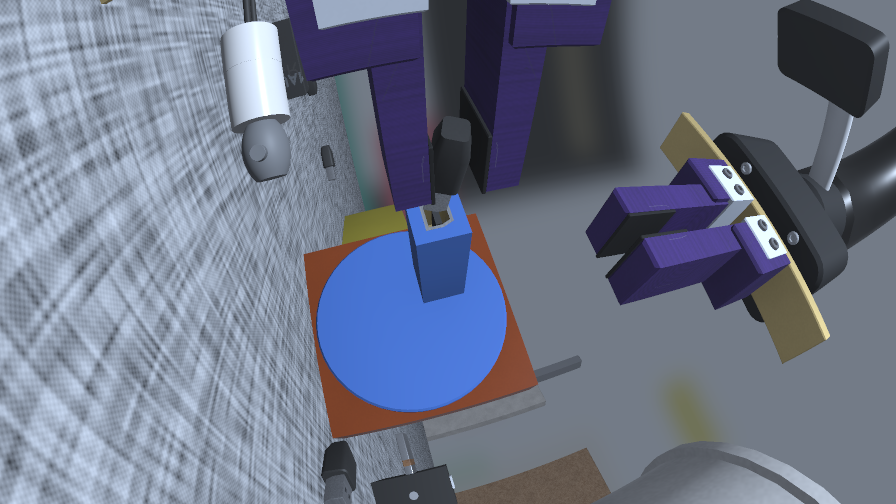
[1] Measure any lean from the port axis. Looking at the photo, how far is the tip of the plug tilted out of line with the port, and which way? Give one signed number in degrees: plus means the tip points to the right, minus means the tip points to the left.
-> -9.6°

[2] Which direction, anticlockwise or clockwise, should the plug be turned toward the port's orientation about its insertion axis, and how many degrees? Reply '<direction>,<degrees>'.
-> anticlockwise,20.8

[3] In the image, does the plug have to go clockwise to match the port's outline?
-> No.

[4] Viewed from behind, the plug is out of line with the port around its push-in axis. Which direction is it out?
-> Clockwise

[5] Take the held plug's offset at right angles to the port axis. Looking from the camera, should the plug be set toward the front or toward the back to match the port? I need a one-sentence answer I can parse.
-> It should be set toward the back.

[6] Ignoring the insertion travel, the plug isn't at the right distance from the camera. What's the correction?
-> Move it farther from the camera.

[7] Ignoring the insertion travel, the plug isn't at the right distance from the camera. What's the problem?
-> It's too close to the camera.

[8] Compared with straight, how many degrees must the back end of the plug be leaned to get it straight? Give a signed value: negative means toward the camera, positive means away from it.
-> +1.6°

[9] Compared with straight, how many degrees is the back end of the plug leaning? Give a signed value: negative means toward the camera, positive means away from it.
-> -1.6°
